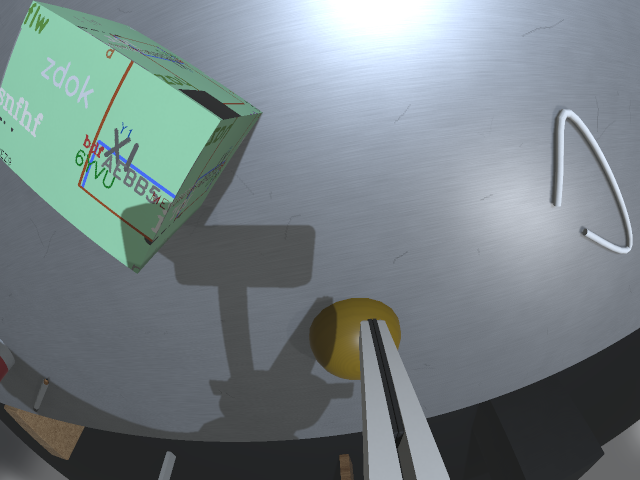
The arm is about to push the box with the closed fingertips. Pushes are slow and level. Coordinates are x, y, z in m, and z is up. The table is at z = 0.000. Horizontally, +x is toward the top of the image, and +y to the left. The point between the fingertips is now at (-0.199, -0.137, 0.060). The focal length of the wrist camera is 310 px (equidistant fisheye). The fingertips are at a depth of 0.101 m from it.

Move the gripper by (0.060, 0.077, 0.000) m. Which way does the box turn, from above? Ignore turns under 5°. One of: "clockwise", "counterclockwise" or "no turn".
no turn
